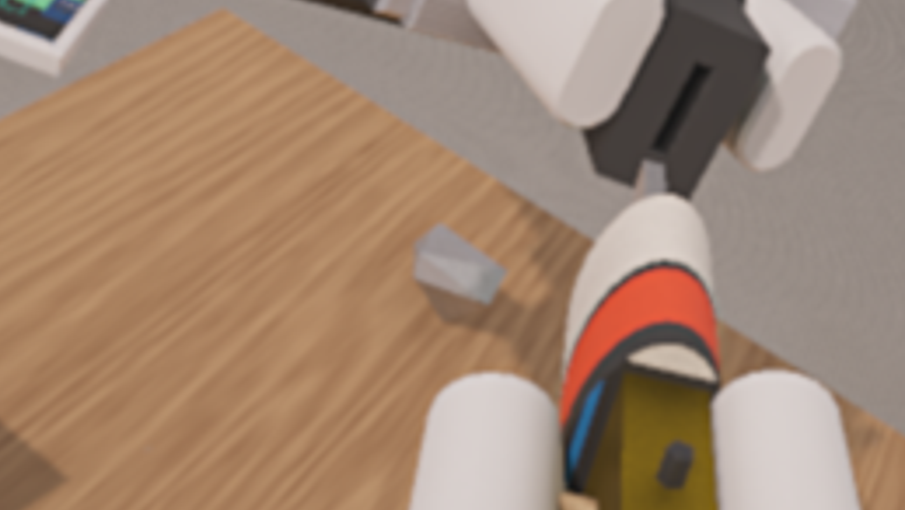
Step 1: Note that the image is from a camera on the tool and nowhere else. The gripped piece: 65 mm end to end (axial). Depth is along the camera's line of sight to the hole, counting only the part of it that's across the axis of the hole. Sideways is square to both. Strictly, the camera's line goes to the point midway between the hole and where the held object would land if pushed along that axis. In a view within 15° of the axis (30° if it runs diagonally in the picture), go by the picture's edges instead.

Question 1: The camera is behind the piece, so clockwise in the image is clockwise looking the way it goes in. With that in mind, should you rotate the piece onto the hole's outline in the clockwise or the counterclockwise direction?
Rotate it in the clockwise direction.
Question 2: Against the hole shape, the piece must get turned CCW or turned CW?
CW
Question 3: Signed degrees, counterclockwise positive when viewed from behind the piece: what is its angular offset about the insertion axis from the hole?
+11
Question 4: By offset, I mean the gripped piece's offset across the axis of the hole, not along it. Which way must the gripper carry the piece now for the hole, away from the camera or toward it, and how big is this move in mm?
Away from the camera, 4.9 mm.
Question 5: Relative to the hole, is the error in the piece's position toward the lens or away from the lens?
Toward the lens
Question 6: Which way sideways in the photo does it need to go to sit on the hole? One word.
right
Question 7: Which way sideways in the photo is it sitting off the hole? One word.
left
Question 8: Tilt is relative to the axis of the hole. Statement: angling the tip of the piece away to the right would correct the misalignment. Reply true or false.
false
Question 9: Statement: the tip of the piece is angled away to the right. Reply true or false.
true
